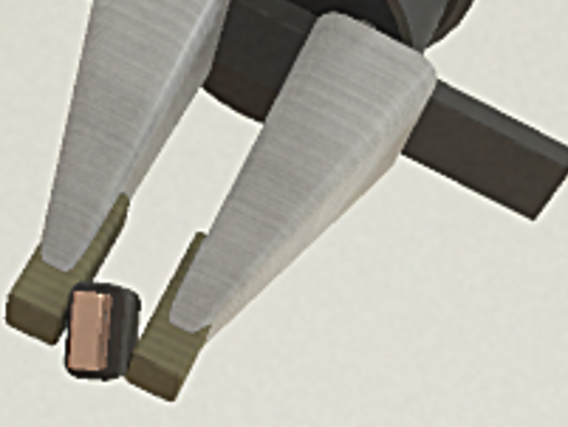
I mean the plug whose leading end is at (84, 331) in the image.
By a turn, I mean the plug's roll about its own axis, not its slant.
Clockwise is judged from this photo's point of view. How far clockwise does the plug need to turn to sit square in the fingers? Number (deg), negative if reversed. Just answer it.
20
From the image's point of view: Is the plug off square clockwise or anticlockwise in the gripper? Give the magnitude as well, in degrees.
anticlockwise, 20°
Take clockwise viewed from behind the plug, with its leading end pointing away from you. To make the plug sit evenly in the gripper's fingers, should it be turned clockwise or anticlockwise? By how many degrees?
anticlockwise, 20°
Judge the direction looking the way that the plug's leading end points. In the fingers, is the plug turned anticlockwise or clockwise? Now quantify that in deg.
clockwise, 20°
